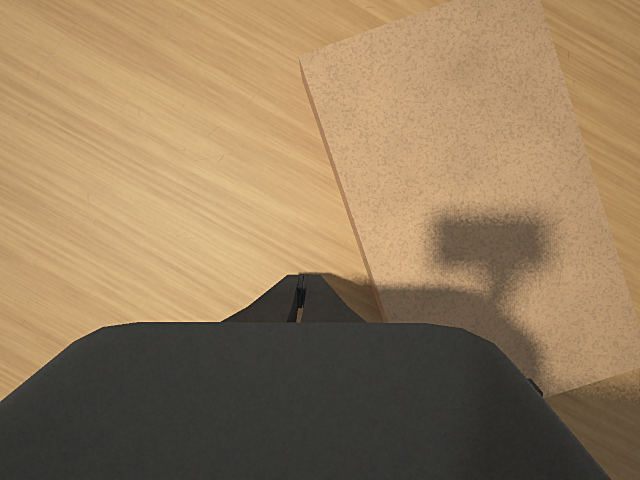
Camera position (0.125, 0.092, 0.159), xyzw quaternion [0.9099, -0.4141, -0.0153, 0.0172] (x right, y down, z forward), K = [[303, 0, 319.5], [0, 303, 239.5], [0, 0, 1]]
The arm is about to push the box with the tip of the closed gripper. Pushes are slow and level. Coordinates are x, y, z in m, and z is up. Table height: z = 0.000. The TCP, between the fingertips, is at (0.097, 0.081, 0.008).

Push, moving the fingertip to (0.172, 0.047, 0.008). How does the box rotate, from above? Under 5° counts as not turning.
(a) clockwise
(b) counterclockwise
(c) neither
c
